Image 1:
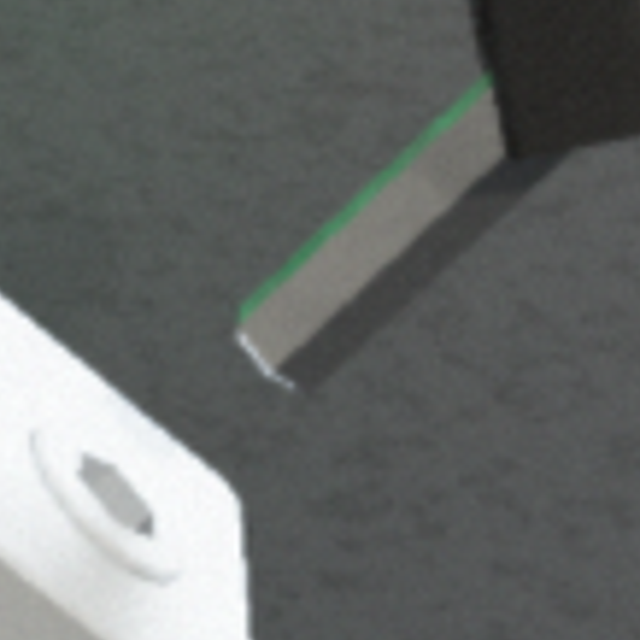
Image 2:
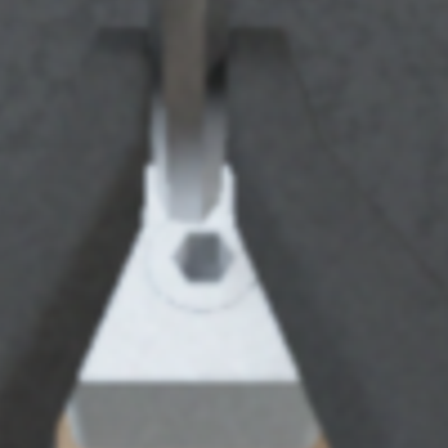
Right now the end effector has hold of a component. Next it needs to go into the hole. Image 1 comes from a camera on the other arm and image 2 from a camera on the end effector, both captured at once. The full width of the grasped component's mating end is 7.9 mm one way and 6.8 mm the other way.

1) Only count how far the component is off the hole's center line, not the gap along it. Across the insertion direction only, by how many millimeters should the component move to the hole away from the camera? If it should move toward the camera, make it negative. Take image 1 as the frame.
-2.0 mm

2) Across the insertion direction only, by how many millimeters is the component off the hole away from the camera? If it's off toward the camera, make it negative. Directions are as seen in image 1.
+2.0 mm

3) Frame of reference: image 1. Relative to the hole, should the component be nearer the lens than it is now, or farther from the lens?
Nearer
